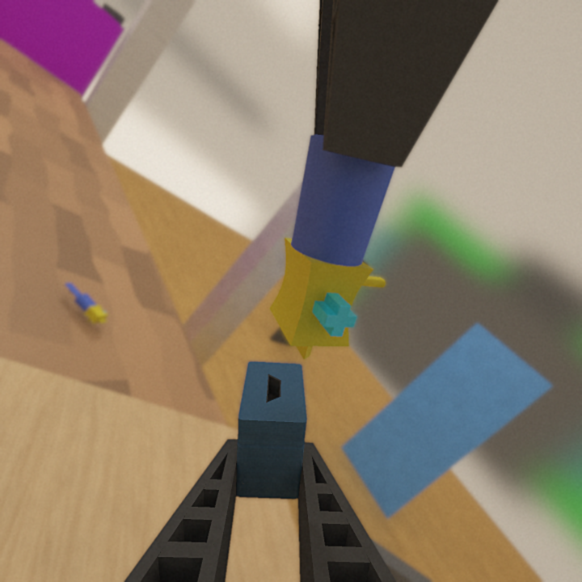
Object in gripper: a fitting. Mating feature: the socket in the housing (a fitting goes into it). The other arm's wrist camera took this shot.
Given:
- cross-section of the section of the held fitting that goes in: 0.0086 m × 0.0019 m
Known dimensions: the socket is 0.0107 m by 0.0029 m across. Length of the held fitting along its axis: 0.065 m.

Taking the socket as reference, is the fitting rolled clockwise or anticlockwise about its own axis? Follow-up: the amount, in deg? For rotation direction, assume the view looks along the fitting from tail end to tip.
18° anticlockwise

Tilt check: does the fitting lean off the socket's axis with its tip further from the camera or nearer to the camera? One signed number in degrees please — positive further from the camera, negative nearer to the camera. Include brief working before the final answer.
If it were straight, the fitting would be seen about 60° from end-on
It's seen about 60° from end-on
Its tail end leans 60 - 60 = 0°
=> 0

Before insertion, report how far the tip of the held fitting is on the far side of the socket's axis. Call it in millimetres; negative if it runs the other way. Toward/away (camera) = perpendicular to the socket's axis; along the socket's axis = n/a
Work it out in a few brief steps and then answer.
Tip at (301, 349), socket at (274, 387)
Gap along the axis ≈ 15.3 mm
Pushed straight in, it lands at (295, 408)
Its miss has a component of 18.7 px nearer to the camera
Scale that way ≈ 2.71 px/mm
Offset = 18.7 / 2.71 = 6.9 mm
=> -6.9

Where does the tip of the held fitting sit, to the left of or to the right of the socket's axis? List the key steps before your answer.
Tip at (301, 349), socket at (274, 387)
Gap along the axis ≈ 15.3 mm
Pushed straight in, it lands at (295, 408)
Its miss has a component of 22.8 px to the right
Scale that way ≈ 4.24 px/mm
Offset = 22.8 / 4.24 = 5.4 mm
=> Right
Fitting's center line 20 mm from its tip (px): (324, 259)
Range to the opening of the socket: 8.7 cm
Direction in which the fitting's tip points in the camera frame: [-0.21, 0.91, 0.36]
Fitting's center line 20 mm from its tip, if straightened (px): (309, 257)
